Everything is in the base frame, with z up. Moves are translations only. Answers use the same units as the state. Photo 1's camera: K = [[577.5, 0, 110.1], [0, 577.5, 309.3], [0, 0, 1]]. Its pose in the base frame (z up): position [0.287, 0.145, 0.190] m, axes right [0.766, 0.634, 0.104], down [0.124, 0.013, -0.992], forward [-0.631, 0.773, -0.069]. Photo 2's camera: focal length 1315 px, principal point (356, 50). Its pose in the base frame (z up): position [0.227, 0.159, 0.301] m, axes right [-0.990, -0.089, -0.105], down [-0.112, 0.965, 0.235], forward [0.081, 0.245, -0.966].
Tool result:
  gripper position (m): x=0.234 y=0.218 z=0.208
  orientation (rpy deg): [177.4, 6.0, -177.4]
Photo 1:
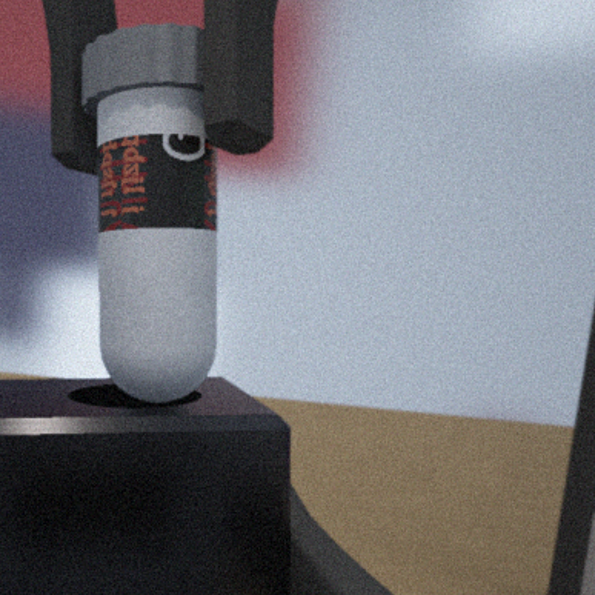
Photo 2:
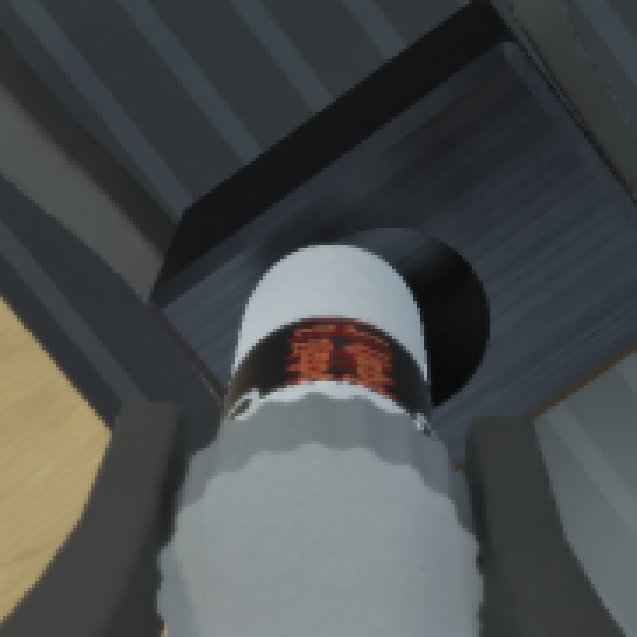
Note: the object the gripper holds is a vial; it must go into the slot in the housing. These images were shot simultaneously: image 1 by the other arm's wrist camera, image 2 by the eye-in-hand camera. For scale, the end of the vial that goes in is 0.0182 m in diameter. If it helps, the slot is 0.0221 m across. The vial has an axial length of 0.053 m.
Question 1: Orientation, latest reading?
[177.4, 6.0, -177.4]
